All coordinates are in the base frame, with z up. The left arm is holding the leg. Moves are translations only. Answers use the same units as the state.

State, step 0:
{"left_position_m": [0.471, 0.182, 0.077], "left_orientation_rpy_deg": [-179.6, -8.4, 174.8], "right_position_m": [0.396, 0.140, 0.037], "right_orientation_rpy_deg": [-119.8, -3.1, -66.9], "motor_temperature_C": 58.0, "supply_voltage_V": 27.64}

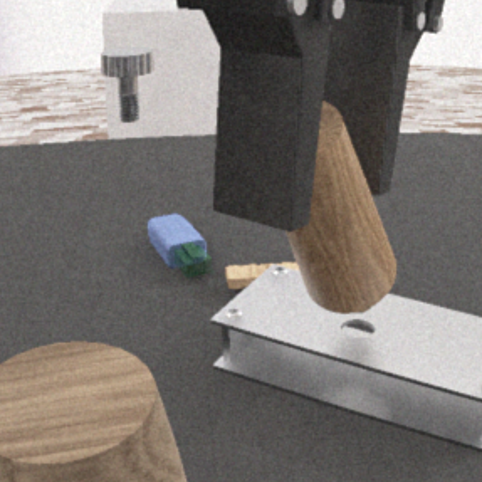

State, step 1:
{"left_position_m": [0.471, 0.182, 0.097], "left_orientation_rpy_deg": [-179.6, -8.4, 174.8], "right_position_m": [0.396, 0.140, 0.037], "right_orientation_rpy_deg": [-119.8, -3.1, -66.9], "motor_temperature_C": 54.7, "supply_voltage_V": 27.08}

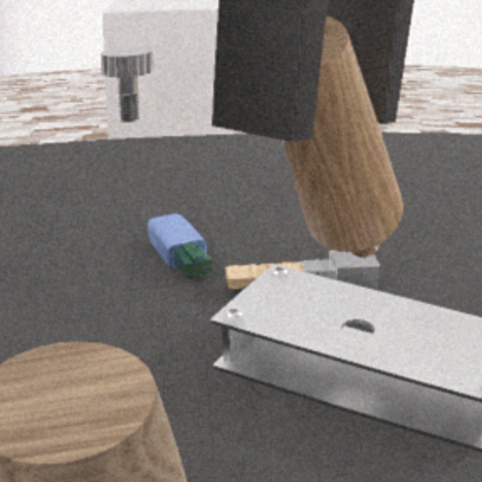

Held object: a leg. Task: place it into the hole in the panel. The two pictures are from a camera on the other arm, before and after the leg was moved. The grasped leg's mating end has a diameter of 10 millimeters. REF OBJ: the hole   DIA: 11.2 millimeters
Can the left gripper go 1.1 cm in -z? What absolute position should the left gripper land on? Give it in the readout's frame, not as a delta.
[0.471, 0.182, 0.086]
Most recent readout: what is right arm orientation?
[-119.8, -3.1, -66.9]
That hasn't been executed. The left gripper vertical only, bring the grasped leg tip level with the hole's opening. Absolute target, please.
[0.471, 0.182, 0.068]
